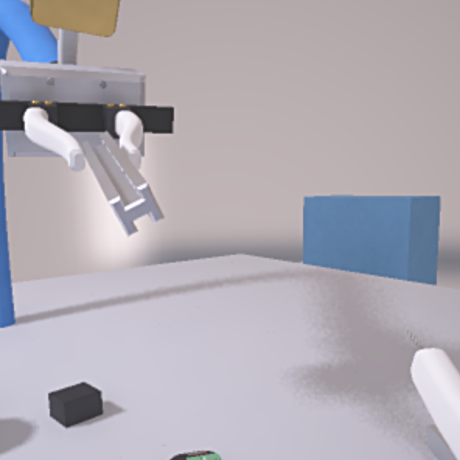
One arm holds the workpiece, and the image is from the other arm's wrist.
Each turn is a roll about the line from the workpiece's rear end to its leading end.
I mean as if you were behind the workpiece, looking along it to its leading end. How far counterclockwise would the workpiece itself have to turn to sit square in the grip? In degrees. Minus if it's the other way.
26
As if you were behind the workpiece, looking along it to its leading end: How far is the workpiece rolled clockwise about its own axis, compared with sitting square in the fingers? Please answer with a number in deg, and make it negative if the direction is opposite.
26
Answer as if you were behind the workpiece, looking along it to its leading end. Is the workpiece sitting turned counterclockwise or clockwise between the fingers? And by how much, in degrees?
Clockwise, 26°
